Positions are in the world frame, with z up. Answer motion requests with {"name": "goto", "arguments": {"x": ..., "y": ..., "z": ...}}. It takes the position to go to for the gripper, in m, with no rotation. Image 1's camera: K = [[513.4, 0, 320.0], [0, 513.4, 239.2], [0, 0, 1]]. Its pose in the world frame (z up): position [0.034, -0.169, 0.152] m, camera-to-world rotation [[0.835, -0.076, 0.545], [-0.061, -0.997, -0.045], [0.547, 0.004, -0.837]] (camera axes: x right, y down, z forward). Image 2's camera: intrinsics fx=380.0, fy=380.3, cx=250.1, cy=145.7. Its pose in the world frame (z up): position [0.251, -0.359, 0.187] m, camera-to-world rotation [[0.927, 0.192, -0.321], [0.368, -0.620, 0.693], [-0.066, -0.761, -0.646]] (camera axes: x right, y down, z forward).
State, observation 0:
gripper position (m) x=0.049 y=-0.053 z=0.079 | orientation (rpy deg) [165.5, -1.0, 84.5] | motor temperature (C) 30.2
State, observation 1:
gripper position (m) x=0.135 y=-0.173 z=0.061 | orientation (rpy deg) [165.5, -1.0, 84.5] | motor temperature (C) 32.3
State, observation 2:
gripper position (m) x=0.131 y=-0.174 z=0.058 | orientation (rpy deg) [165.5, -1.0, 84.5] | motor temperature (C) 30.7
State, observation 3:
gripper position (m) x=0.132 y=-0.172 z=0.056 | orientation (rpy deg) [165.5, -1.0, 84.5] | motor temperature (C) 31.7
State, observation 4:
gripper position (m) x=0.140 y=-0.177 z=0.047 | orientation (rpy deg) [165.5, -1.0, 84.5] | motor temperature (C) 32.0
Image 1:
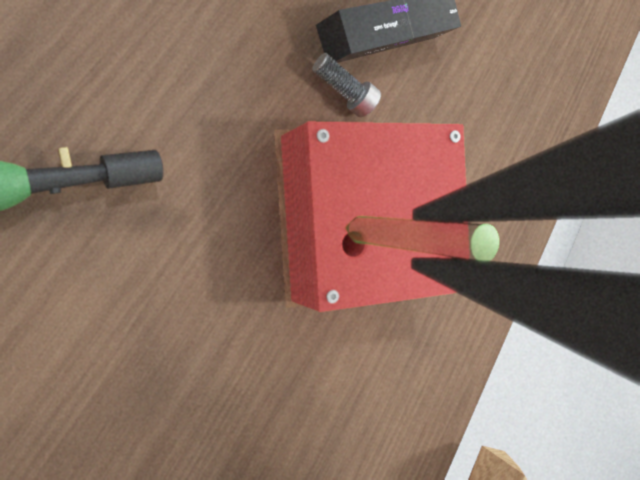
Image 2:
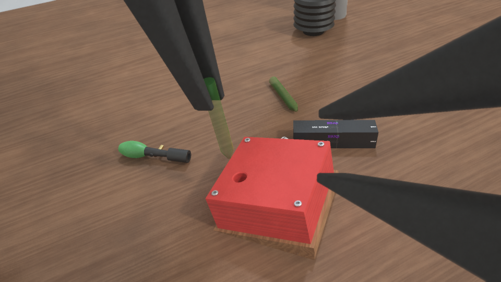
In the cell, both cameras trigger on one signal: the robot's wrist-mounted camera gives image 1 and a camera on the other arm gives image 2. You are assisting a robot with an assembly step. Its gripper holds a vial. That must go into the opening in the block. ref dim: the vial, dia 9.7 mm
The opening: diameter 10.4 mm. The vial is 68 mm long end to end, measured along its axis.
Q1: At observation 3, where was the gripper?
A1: x=0.132 y=-0.172 z=0.056

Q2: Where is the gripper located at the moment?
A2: x=0.140 y=-0.177 z=0.047

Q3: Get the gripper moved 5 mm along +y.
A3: {"name": "goto", "arguments": {"x": 0.140, "y": -0.172, "z": 0.047}}

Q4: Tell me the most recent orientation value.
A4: [165.5, -1.0, 84.5]
